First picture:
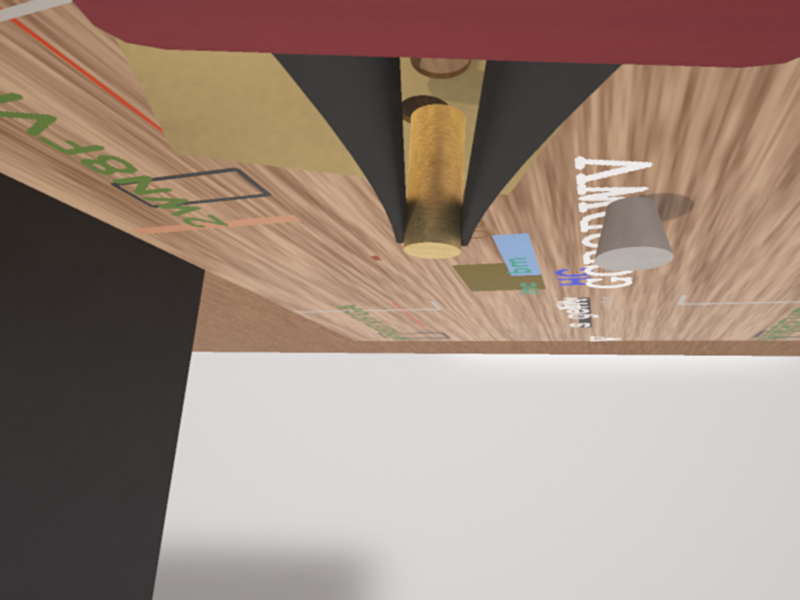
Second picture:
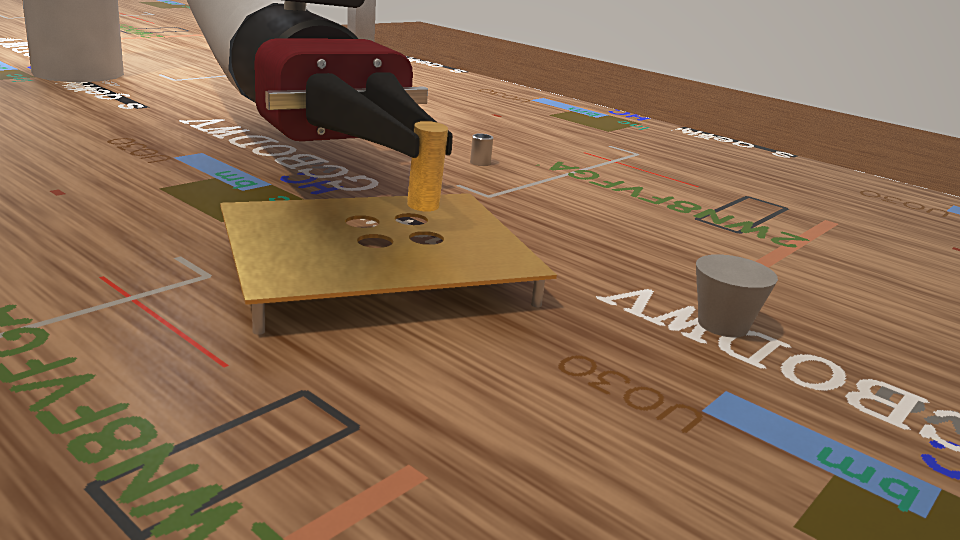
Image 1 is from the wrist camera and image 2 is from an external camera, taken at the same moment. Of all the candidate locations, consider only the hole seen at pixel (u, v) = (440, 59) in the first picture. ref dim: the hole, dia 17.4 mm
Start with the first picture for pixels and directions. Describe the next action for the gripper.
Tilt the held part's tail end 3.7 degrees toward the camera, pivoting on its leading end. Shift the held part 11.4 mm toward the camera. Then push it straight in.
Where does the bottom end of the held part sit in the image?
(438, 119)
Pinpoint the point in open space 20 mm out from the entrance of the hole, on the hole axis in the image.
(437, 121)
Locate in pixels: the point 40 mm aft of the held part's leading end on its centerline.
(432, 248)
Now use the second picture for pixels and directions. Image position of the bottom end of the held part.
(423, 204)
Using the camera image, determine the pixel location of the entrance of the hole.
(411, 219)
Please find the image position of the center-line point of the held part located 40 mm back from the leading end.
(431, 128)
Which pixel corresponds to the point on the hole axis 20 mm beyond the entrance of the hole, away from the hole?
(413, 182)
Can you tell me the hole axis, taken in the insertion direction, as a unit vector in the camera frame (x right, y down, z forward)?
[-0.09, 0.91, 0.40]
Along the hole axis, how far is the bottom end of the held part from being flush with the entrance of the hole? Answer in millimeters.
11.7 mm
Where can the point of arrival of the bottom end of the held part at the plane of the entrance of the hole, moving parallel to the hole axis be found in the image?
(421, 226)
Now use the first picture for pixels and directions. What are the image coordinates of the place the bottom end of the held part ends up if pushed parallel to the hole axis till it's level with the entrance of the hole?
(439, 84)
